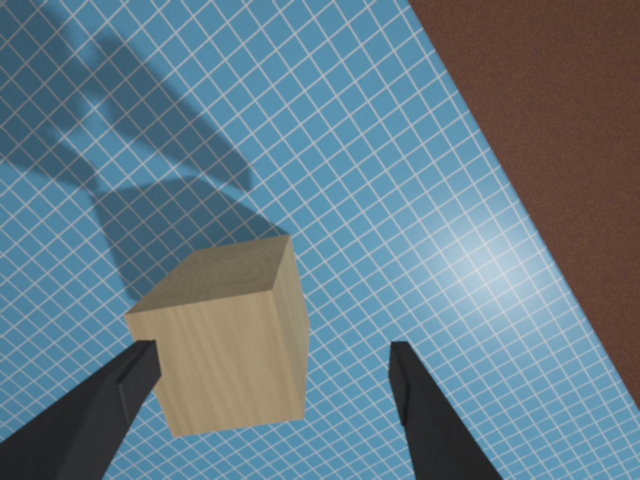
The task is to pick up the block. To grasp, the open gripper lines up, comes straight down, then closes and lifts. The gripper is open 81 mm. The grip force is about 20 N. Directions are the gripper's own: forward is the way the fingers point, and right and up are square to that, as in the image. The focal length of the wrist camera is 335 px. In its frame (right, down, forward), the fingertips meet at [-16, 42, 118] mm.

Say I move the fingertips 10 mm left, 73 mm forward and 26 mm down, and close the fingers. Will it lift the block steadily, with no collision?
No

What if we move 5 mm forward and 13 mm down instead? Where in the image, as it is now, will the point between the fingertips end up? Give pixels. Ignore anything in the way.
[277, 379]

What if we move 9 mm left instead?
[249, 357]

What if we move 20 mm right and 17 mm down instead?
[330, 396]

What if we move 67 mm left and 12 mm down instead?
[91, 385]

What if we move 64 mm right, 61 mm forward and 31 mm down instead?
[406, 335]

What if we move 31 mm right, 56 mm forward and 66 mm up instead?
[354, 156]

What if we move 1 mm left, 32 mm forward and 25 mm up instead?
[280, 259]

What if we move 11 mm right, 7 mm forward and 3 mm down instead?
[306, 354]
